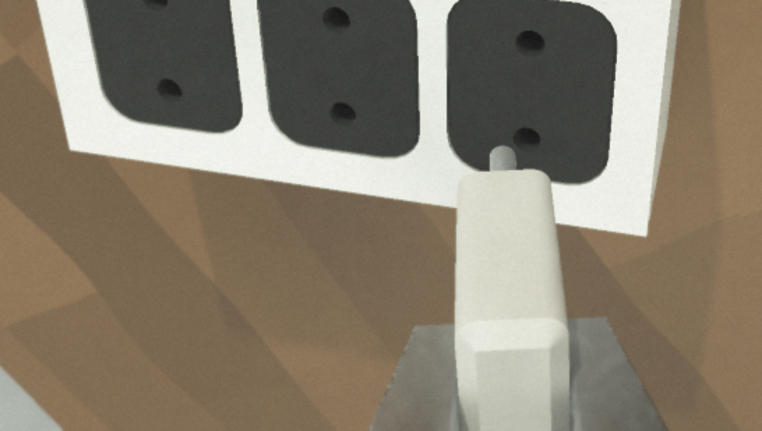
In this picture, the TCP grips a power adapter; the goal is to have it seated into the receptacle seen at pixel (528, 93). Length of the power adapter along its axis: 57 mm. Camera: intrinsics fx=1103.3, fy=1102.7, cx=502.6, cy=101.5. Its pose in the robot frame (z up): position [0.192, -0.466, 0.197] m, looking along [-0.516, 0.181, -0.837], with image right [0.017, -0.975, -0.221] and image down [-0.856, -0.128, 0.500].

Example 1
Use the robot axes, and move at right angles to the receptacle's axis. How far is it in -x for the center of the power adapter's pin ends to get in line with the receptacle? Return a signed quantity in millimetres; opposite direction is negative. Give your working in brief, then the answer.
Move right ≈ -3.0 mm, along [-0.28, -0.96, 0.00]
Move away from the camera ≈ -17.5 mm, along [-0.96, 0.28, 0.00]
x: -3.0 × -0.28 + -17.5 × -0.96 = 17.6 mm
Answer: -17.6
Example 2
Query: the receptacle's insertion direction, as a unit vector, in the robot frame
[0.00, 0.00, -1.00]
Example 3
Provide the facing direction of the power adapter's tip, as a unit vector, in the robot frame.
[-0.03, 0.25, -0.97]
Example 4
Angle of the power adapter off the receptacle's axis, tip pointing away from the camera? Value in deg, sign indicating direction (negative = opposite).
6
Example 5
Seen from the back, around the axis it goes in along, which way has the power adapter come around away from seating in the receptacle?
Counterclockwise
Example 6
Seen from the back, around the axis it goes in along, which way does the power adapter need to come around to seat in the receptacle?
Clockwise
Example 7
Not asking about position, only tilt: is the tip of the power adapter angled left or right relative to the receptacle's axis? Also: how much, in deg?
Left, 13°
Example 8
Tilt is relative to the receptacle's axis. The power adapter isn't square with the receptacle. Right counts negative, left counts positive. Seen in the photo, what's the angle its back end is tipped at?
-13°
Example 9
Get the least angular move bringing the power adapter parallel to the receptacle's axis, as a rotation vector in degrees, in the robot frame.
[-14, -2, 0]
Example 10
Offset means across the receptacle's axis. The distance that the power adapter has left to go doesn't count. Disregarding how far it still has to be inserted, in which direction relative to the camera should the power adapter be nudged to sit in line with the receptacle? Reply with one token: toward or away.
toward
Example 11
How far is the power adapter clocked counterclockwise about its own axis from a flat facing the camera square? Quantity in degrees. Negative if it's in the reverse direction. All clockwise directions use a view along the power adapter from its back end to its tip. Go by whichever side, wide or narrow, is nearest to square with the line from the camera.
0
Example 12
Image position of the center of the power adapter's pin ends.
(504, 201)
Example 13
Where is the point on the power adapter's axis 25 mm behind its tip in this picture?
(509, 294)
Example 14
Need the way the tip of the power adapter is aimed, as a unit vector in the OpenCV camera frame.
[-0.03, -0.49, 0.87]
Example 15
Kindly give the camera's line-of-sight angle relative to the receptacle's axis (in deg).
32°
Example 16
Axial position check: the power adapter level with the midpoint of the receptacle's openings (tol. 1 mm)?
No
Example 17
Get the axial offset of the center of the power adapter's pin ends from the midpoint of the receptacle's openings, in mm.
8.0 mm
